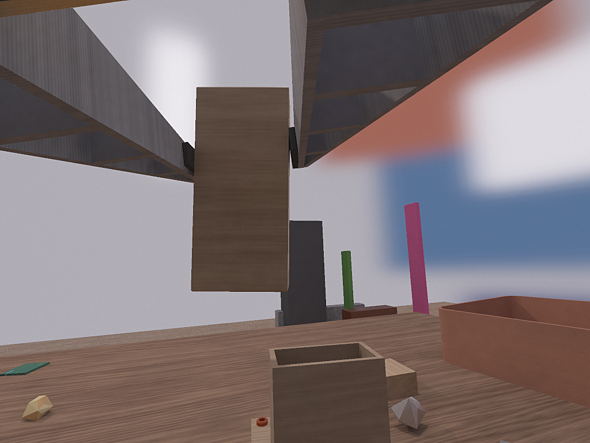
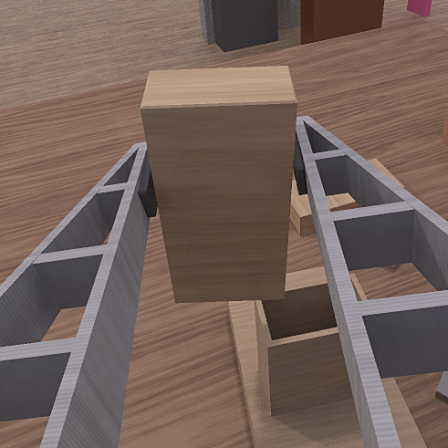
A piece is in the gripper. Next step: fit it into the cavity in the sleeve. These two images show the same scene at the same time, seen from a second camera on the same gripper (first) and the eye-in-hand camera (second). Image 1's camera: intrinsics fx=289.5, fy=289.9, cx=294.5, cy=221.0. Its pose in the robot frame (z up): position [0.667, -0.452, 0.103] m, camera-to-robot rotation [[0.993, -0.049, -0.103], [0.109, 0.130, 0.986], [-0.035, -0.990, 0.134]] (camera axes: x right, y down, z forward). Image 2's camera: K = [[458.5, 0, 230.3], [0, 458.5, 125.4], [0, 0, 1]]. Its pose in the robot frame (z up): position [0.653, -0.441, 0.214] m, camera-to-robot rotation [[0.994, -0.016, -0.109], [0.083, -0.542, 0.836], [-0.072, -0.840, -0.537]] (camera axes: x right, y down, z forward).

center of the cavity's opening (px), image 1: [322, 353]
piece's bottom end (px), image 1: [243, 288]
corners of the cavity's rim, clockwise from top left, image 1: [273, 349], [358, 342], [376, 356], [277, 365]
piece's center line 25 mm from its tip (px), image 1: [244, 220]
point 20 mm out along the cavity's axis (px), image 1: [320, 298]
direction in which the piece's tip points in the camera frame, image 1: [0.00, 1.00, -0.06]
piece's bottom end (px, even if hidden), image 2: [229, 279]
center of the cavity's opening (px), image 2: [313, 307]
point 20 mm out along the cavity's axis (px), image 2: [315, 270]
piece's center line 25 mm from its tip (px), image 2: [226, 227]
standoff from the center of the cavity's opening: 25.7 mm
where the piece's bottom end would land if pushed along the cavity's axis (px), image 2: [234, 328]
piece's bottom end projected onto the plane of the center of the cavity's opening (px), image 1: [244, 361]

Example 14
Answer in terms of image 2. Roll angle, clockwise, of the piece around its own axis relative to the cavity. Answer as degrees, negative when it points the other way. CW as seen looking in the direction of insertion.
9

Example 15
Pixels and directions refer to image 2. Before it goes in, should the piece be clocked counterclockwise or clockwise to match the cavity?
counterclockwise

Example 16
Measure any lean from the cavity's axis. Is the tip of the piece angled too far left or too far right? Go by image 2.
Too far left

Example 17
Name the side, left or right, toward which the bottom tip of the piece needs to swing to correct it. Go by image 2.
right

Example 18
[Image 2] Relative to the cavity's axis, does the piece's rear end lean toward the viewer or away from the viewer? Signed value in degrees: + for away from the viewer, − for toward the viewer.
-4

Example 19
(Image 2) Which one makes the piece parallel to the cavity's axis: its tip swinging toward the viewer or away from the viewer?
toward

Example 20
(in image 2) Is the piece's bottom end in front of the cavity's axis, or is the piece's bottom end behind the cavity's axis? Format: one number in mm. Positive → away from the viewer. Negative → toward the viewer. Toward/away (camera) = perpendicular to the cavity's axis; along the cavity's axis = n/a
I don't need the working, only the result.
-8.1

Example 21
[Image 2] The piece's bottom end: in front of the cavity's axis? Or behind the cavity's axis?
in front

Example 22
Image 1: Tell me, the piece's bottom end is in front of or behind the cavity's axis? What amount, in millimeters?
4.7 mm in front

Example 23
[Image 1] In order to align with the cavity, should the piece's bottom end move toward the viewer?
no
